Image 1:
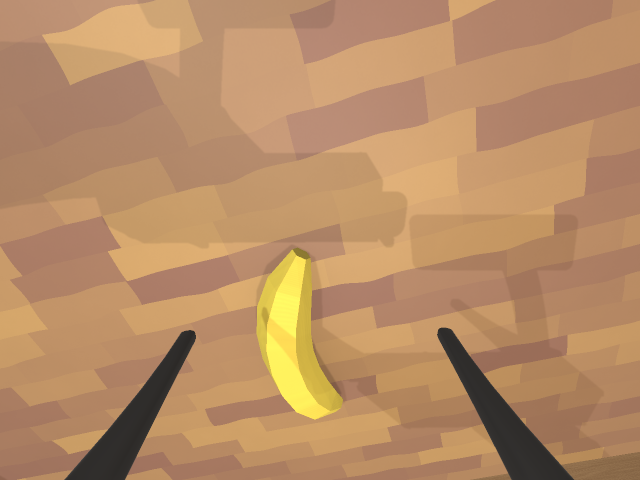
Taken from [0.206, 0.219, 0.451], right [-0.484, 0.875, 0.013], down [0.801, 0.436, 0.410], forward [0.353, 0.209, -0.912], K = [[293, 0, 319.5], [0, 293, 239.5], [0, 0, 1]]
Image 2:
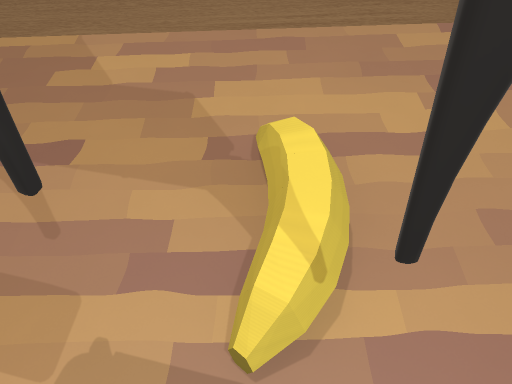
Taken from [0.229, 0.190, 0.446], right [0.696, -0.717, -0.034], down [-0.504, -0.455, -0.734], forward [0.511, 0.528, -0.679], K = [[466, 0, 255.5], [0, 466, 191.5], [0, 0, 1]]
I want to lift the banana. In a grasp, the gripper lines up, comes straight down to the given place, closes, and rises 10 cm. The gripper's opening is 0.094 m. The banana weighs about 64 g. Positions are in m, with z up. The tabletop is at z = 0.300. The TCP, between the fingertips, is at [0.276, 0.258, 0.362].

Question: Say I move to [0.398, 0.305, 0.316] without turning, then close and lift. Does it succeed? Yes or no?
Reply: No

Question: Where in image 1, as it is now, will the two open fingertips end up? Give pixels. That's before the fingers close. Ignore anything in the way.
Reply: [226, 431] and [358, 429]

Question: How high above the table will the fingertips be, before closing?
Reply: 0.016 m
